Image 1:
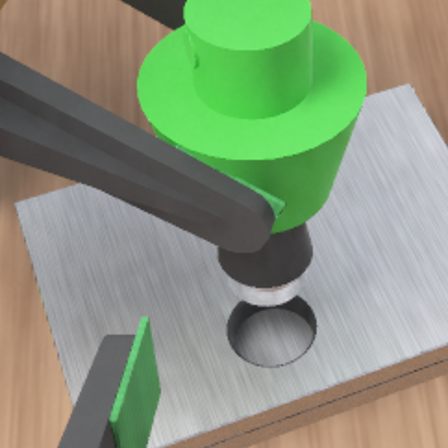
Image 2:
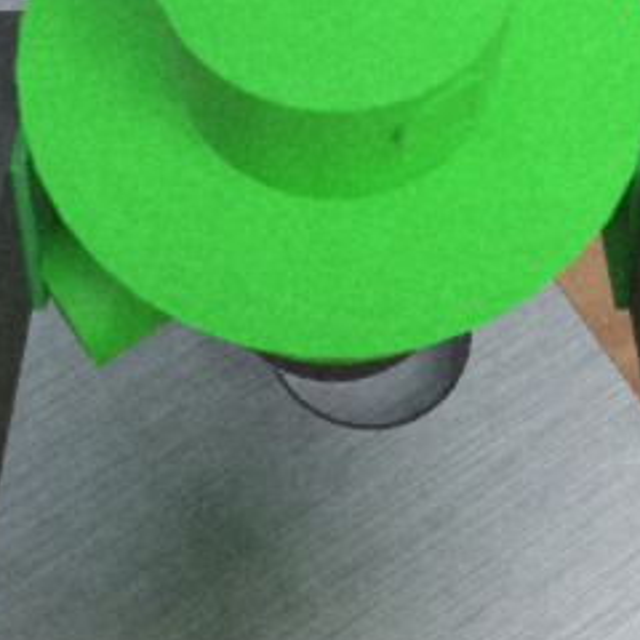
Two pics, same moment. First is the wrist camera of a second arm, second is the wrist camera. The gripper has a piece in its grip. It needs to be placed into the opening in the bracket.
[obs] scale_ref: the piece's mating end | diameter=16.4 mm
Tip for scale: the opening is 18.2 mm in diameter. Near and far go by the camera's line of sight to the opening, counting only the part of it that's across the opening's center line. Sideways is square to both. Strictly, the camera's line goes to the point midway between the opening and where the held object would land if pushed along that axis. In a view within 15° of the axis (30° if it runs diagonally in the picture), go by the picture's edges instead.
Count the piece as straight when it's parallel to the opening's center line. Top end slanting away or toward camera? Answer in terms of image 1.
away
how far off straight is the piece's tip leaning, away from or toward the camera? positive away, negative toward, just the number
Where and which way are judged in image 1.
-5°
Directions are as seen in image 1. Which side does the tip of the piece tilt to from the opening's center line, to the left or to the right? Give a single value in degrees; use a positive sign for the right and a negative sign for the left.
-3
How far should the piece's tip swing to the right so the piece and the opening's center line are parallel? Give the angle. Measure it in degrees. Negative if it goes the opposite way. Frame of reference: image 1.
3
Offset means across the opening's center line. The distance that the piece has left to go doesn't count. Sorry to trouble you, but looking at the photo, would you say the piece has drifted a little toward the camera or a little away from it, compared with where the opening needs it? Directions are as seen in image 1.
away
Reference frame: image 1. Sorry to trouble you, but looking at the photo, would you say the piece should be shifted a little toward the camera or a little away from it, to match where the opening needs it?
toward
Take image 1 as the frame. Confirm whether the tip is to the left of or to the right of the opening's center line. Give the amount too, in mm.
Right, 0.6 mm
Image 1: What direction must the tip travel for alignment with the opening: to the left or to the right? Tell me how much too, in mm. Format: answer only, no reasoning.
Left, 0.6 mm
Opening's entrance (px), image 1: (271, 327)
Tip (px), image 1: (267, 276)
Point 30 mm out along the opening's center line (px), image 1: (259, 245)
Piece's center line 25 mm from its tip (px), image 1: (260, 188)
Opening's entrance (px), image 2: (367, 324)
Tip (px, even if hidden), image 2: (333, 295)
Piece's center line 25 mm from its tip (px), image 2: (334, 191)
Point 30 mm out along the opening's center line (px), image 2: (417, 218)
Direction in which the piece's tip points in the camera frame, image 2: [0.00, 0.41, 0.91]
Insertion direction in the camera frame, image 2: [-0.10, 0.40, 0.91]
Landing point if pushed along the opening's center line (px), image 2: (319, 334)
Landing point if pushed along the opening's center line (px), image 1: (271, 309)
